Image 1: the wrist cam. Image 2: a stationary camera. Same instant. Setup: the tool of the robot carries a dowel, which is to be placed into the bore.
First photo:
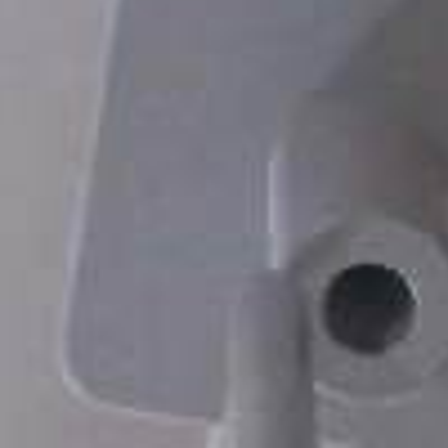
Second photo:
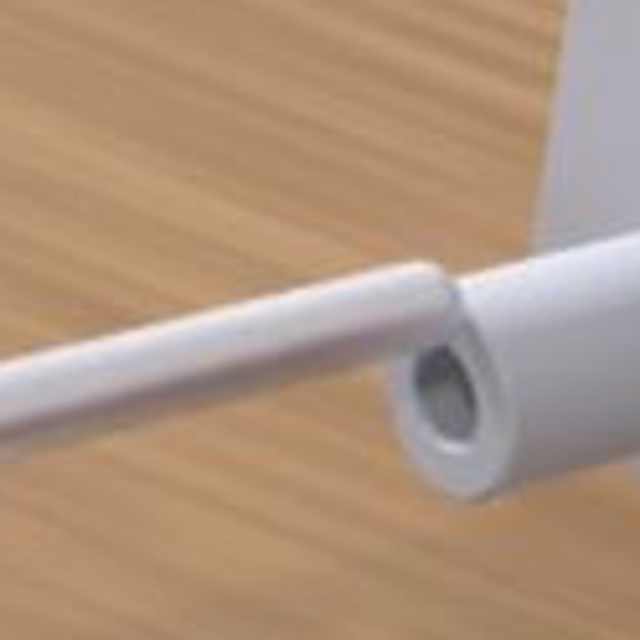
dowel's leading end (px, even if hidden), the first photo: (268,295)
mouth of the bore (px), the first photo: (370,309)
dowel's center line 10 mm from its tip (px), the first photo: (270,364)
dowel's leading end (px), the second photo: (455,297)
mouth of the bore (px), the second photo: (444,396)
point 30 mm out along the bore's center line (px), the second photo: (12,514)
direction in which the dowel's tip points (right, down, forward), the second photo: [0.71, -0.22, 0.67]
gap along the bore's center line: 0.1 mm
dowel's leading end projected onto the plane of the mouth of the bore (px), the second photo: (457,297)
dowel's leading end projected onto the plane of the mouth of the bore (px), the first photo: (268,294)
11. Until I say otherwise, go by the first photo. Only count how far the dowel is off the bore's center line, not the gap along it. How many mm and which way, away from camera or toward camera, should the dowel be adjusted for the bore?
1.6 mm away from the camera.
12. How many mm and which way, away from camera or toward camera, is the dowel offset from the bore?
1.6 mm toward the camera.
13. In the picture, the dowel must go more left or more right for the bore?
More right
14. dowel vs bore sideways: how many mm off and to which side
7.0 mm, left
